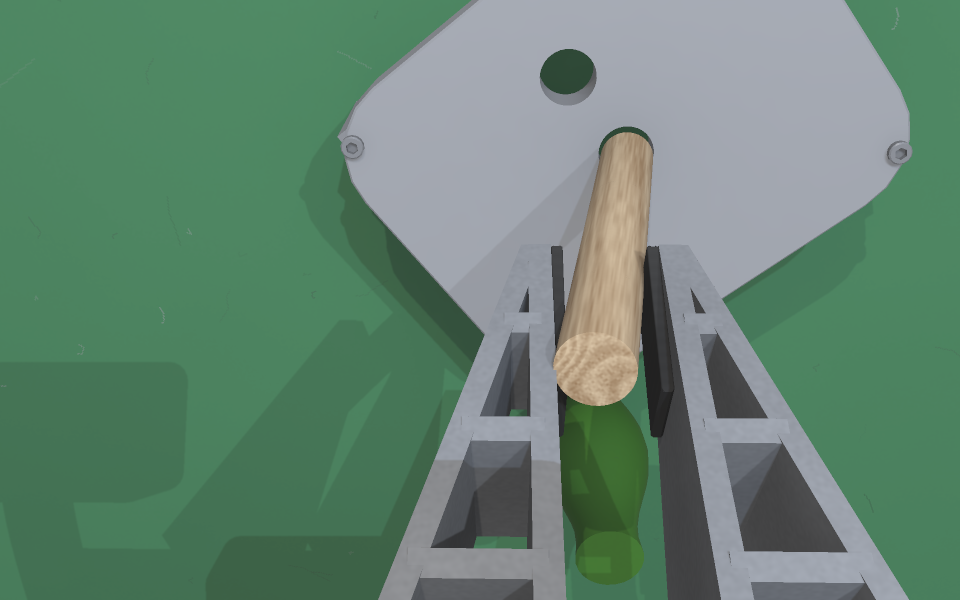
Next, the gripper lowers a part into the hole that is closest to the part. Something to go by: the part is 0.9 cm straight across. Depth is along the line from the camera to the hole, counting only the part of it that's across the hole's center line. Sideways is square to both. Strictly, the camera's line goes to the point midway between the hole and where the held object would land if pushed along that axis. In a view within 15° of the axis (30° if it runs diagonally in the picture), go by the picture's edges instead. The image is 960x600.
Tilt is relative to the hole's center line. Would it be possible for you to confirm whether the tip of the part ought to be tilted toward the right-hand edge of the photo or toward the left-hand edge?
It ought to be tilted toward the left-hand edge.
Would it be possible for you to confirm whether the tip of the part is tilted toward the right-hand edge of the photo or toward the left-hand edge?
It is tilted toward the right-hand edge.
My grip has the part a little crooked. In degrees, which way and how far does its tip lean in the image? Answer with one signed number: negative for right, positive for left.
-8°
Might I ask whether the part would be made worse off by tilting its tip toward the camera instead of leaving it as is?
No
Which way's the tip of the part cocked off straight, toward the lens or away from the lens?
Away
